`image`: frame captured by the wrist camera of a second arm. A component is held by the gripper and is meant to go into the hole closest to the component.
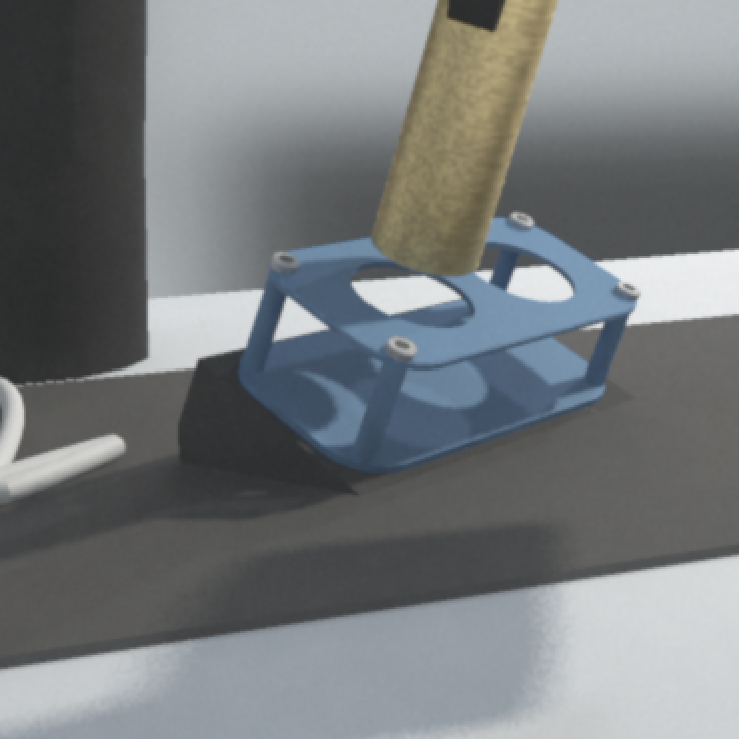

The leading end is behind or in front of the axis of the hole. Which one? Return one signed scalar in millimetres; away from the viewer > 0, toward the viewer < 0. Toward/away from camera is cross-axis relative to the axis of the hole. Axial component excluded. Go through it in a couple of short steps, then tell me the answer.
Leading end at (424, 250), hole at (413, 294)
Gap along the axis ≈ 7.6 mm
Pushed straight in, it lands at (413, 282)
Its miss has a component of 11.7 px away from the viewer
Scale that way ≈ 2.01 px/mm
Offset = 11.7 / 2.01 = 5.8 mm
=> 5.8

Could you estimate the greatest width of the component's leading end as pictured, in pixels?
111 px

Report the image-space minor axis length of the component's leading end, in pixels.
43 px

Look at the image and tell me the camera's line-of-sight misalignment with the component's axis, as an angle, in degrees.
67°

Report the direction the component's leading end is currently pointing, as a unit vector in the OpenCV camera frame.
[-0.28, 0.93, 0.25]

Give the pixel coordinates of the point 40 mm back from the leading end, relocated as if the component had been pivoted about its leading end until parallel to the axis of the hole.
(483, 79)
